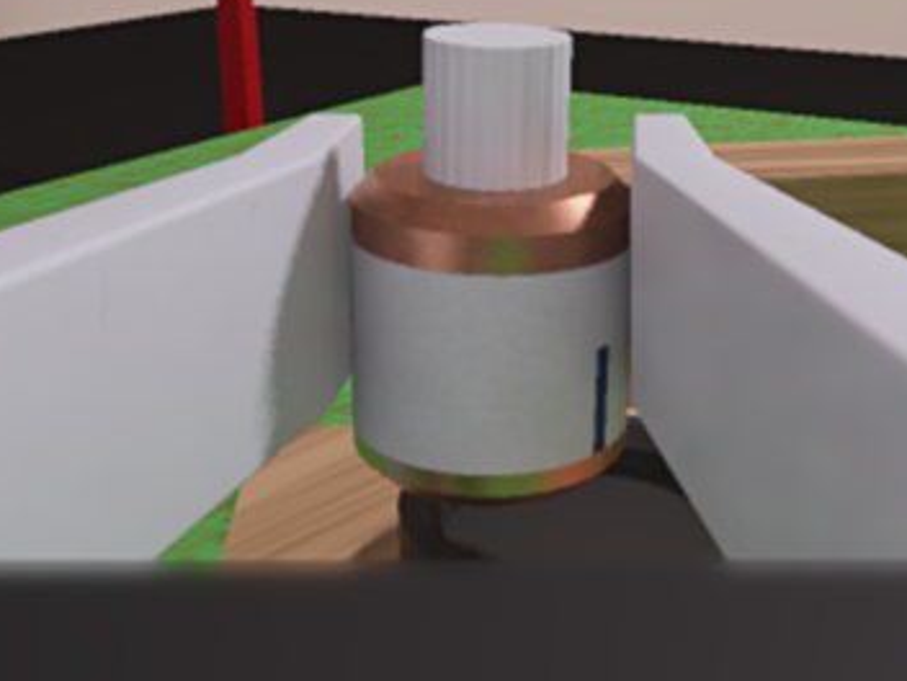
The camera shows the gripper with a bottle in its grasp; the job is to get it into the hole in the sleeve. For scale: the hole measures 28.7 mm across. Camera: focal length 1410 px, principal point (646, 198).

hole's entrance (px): (588, 490)
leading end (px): (490, 451)
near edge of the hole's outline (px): (595, 564)
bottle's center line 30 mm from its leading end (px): (495, 135)
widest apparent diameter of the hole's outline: 295 px
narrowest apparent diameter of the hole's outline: 136 px
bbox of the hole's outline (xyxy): [441, 429, 735, 565]
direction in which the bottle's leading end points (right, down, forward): [-0.05, 0.96, 0.27]
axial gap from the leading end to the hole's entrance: 6.4 mm
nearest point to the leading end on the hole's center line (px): (588, 429)
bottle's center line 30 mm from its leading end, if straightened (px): (480, 134)
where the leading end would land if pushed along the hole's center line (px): (492, 514)

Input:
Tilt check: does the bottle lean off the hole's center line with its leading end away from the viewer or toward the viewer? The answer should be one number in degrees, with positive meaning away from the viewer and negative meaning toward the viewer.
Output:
+1

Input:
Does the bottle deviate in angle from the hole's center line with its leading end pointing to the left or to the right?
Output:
left

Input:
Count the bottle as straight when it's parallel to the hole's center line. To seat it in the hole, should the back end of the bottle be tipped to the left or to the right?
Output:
left

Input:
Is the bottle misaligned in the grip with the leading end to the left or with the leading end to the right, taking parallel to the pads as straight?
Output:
left

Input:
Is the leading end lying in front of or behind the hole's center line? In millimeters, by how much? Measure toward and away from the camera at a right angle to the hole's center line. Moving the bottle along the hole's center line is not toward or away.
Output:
in front, 4.3 mm

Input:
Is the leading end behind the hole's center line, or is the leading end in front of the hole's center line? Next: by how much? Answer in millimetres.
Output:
in front, 4.3 mm
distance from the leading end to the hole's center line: 10.2 mm
